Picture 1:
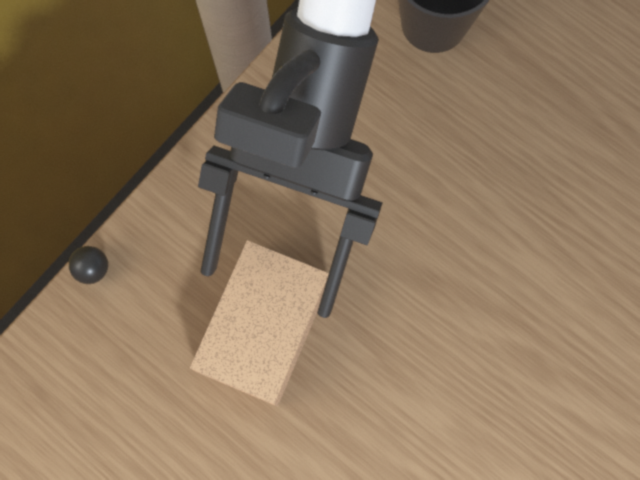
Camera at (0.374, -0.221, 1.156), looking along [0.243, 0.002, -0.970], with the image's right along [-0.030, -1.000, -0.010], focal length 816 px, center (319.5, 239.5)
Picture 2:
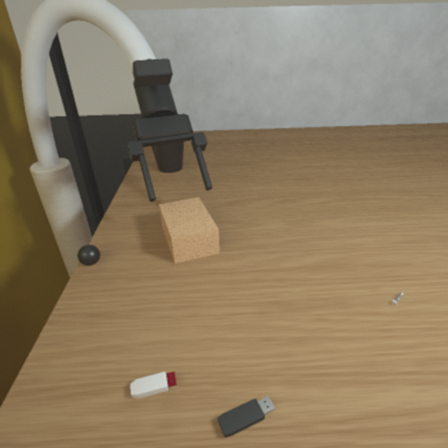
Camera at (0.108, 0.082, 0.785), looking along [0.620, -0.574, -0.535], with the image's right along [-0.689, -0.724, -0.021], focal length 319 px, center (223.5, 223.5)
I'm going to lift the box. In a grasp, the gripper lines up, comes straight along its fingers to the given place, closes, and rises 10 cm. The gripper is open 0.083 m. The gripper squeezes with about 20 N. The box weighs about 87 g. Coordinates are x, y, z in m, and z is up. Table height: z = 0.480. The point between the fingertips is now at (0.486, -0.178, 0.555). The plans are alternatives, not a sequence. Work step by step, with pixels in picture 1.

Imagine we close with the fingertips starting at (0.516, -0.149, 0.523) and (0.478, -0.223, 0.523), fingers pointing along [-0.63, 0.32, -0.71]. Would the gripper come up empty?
Open fingertips: (232, 262) and (326, 306)
Their height above the table: 0.043 m
Way in: clear.
The fingers overlap it by 0.012 m from their tips.
Width at the pads: 0.070 m
Once gripped, the pads press on it head-on.
Weight: about 87 g
Center of mass: (262, 324)
The pads can hold that.
Answer: No

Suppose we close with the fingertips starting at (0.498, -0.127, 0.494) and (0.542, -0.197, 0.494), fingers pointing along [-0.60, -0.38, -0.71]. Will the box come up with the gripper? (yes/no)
Open fingertips: (209, 292) and (293, 237)
Their height above the table: 0.014 m
Way in: clear.
The fingers overlap it by 0.024 m from their tips.
They meet a corner or a slope.
That's too steep for friction to hold.
Answer: no

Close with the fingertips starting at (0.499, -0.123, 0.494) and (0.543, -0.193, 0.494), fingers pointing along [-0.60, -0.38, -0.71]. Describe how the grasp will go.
Open fingertips: (204, 291) and (287, 236)
Their height above the table: 0.014 m
Way in: clear.
The fingers overlap it by 0.019 m from their tips.
They meet a corner or a slope.
That's too steep for friction to hold.
Answer: It slips out as the fingers close.
